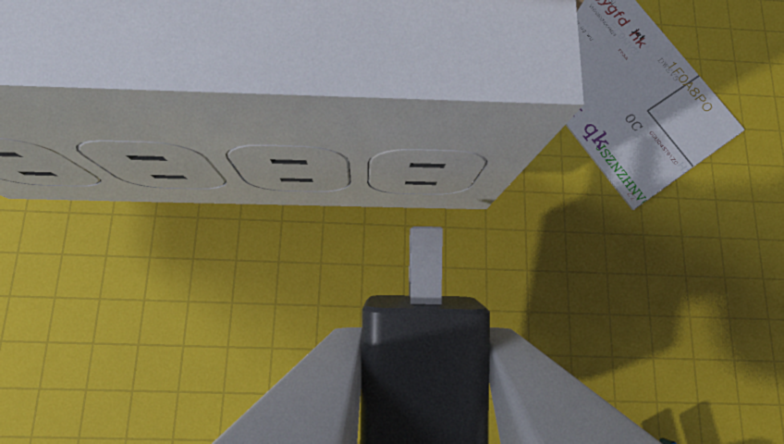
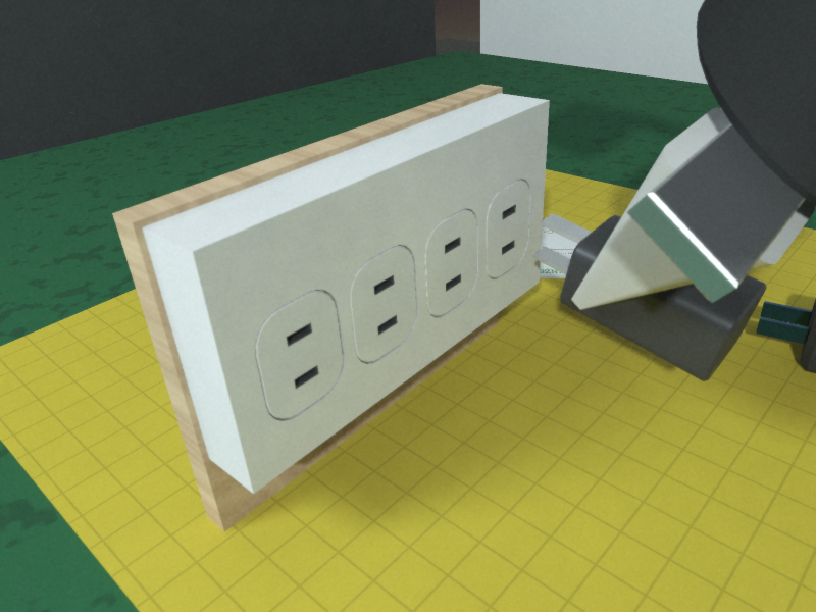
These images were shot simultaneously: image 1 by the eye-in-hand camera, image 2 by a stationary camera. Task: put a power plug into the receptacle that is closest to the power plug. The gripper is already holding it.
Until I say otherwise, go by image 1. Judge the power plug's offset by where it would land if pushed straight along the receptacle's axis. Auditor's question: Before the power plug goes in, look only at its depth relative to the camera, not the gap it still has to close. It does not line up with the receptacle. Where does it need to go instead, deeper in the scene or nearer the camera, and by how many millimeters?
Deeper in the scene, 1 mm
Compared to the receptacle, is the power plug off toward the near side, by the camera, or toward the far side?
Toward the near side, 1 mm.
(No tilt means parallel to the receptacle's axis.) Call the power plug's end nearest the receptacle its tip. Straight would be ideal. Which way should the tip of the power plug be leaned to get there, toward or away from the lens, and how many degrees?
Away from the lens, 12°
